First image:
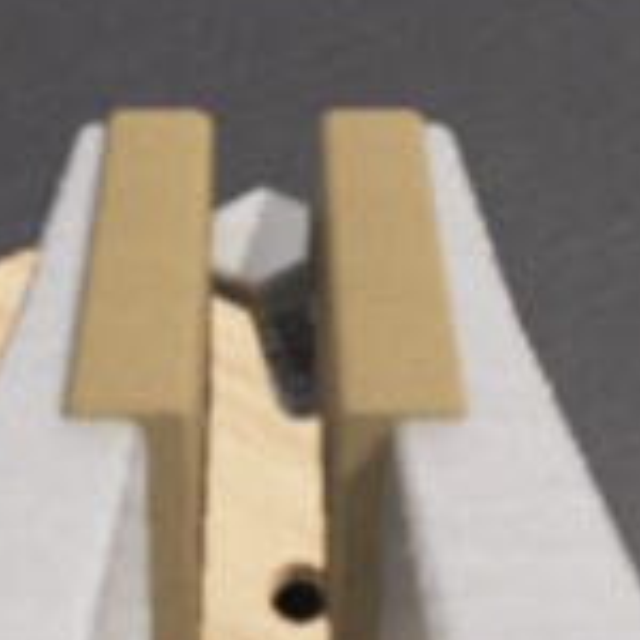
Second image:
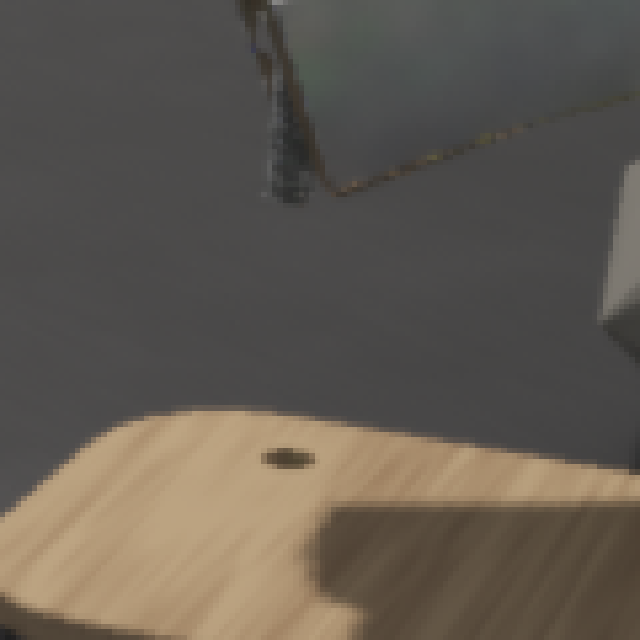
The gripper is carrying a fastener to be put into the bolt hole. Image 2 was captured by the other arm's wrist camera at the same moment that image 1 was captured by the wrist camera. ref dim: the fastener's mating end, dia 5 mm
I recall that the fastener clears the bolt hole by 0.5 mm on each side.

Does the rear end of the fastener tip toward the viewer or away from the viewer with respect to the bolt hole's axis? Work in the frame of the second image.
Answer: Toward

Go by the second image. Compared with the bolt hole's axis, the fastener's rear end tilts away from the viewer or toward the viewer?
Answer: Toward

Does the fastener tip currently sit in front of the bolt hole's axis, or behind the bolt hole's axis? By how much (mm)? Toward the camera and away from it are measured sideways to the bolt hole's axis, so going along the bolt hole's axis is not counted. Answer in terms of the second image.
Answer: 0.3 mm in front

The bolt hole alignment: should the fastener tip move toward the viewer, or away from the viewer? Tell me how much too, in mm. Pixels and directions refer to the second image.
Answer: 0.3 mm away
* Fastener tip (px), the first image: (304, 395)
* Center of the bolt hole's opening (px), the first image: (299, 592)
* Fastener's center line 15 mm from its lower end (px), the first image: (273, 284)
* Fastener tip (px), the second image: (287, 196)
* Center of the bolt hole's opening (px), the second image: (288, 459)
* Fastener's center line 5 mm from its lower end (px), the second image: (290, 153)
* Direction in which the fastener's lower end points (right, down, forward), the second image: [-0.04, 0.79, 0.61]
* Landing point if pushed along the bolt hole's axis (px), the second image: (278, 459)
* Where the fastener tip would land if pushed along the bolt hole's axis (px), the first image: (299, 580)

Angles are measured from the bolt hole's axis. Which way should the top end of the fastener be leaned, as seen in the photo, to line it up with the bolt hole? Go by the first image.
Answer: Right

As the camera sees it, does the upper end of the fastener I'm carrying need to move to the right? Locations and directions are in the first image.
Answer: Yes
